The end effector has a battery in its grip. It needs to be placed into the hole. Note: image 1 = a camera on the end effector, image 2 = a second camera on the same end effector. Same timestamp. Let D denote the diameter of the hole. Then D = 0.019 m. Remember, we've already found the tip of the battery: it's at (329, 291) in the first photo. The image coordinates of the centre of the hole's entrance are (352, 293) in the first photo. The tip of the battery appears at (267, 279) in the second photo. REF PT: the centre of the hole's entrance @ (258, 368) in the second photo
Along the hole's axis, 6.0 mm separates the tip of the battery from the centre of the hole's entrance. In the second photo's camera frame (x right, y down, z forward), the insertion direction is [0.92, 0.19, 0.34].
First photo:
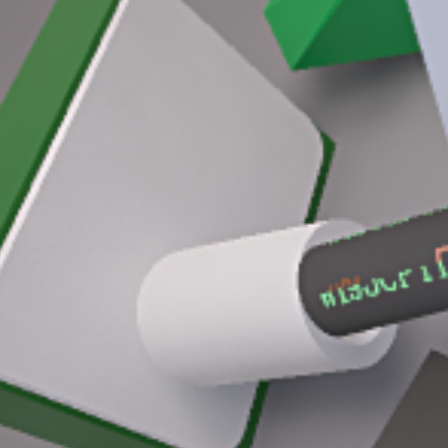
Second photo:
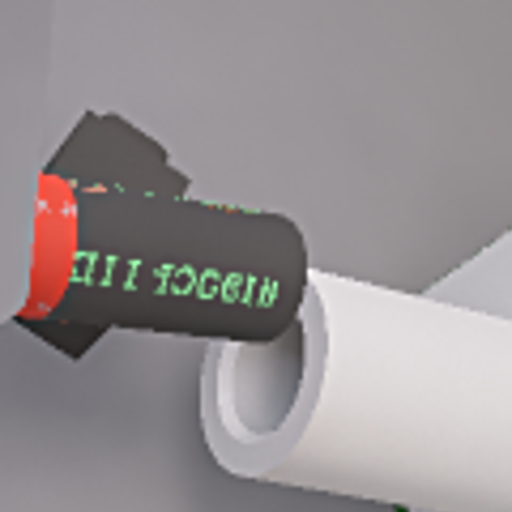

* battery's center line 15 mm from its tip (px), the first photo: (394, 273)
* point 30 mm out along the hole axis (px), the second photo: (76, 329)
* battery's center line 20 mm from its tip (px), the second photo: (144, 261)
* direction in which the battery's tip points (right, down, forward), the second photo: [0.91, 0.10, 0.39]
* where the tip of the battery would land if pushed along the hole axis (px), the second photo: (303, 288)
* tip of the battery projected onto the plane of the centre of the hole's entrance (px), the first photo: (305, 295)
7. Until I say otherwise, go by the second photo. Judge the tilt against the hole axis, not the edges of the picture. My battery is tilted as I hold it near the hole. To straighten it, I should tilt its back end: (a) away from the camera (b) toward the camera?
a
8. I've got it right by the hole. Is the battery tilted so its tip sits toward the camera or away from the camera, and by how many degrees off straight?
Tip away from the camera, 4°
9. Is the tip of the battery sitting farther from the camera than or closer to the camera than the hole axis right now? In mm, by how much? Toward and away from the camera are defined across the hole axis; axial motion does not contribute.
6.0 mm closer
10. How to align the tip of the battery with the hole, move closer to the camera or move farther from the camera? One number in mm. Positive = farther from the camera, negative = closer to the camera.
+6.0
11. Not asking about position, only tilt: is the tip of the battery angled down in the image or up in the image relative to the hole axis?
up
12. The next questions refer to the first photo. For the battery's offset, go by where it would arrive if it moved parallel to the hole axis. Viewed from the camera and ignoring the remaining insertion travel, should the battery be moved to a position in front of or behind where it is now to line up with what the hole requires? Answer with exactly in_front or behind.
behind
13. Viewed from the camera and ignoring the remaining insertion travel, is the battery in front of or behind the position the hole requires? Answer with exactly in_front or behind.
in_front
